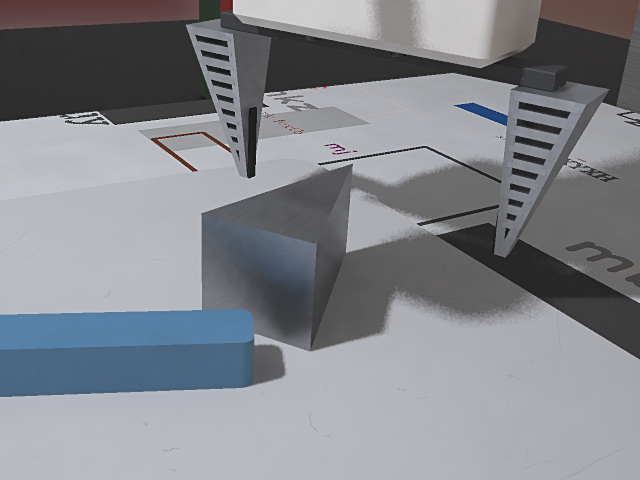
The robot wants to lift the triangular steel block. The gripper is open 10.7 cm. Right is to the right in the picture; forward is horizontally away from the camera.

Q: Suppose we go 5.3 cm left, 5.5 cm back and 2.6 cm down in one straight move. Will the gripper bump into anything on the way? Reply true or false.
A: true
